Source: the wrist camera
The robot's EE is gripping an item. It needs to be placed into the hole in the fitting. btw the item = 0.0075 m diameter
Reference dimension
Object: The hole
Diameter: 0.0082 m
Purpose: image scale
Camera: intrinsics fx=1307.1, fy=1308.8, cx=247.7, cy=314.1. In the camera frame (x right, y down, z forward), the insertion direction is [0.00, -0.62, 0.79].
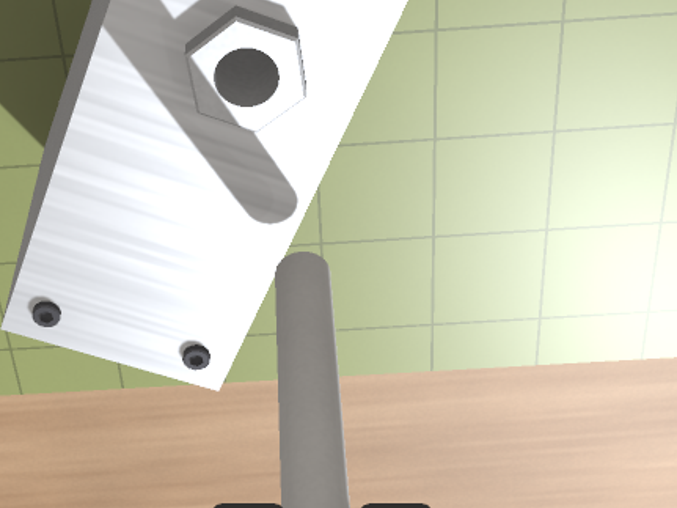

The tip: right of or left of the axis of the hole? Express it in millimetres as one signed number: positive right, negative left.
6.5

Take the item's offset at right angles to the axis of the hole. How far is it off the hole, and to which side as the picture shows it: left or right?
6.5 mm to the right

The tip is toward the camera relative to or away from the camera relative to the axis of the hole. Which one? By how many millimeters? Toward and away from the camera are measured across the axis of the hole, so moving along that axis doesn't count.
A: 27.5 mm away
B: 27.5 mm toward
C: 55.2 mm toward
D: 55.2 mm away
A

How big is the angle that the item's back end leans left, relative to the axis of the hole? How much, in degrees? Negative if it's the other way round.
0

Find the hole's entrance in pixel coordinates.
(246, 77)

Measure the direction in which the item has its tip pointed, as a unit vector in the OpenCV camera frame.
[0.00, -0.61, 0.79]

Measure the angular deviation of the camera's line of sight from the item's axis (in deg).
36°

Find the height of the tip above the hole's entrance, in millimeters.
4.0 mm

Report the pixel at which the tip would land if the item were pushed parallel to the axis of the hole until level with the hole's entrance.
(301, 256)

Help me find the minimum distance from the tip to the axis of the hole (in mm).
28.2 mm
